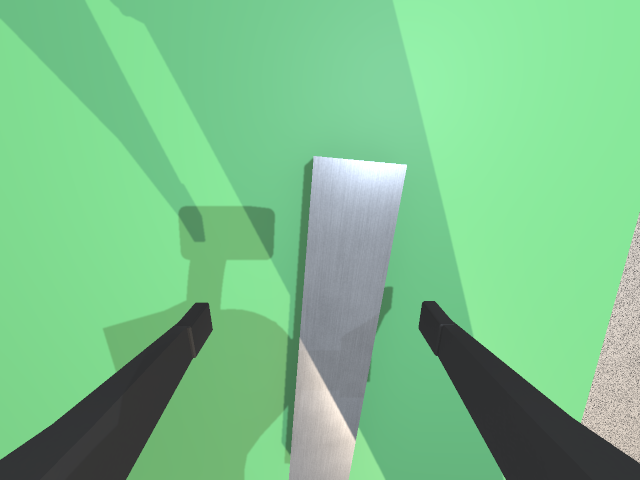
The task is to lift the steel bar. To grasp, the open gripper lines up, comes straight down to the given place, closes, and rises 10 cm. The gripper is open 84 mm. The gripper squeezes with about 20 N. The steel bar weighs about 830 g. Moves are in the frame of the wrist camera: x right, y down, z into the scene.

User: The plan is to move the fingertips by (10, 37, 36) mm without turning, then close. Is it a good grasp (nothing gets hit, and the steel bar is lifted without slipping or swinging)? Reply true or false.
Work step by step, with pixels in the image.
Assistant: Open fingertips: (258, 363) and (410, 361)
Their height above the table: 6 mm
Way in: clear.
The fingers overlap it by 9 mm from their tips.
Width at the pads: 37 mm
Once gripped, the pads press on it about 5° from head-on.
Weight: about 830 g
Center of mass: (333, 349), 10 mm horizontally from the middle of where it's gripped
The pads can hold that.
Answer: true
